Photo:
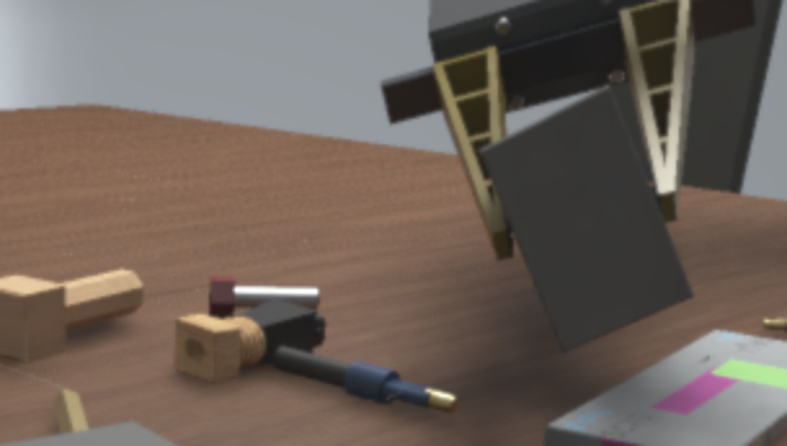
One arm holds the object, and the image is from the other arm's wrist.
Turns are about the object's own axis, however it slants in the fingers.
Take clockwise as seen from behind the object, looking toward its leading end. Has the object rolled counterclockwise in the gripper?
no

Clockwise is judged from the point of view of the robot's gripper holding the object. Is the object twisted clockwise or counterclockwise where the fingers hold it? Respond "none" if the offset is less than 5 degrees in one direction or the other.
clockwise

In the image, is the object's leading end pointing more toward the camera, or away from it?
toward

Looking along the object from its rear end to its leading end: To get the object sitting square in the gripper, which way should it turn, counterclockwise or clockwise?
counterclockwise

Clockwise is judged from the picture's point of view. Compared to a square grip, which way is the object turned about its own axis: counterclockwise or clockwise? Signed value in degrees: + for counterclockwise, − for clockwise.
13
